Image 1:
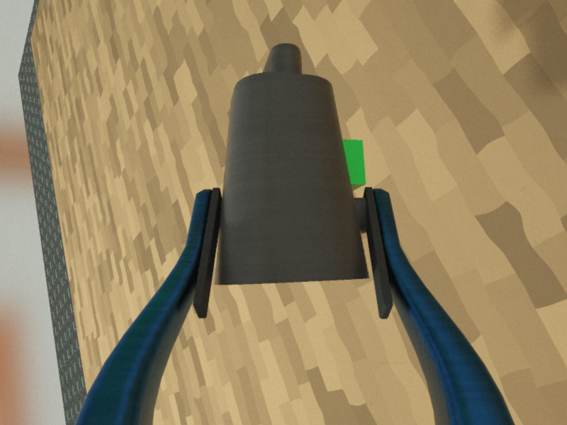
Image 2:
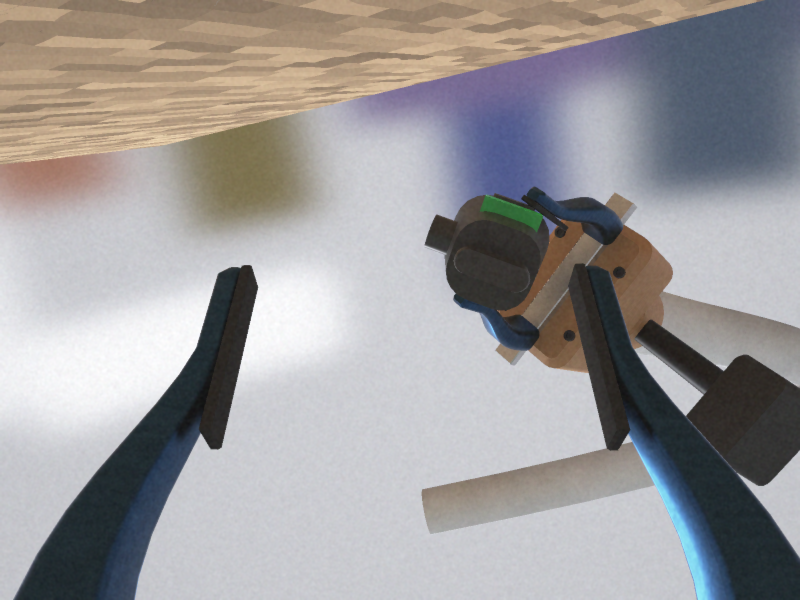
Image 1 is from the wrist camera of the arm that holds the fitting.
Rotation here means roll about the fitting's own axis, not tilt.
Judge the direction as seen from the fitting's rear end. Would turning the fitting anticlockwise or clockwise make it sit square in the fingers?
Anticlockwise
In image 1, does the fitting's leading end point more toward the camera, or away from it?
Away
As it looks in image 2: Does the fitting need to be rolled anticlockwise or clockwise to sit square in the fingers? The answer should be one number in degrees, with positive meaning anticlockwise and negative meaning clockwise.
-15
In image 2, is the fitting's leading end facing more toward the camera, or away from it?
Toward
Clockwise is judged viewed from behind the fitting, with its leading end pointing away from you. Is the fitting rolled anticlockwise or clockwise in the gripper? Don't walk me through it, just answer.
Clockwise
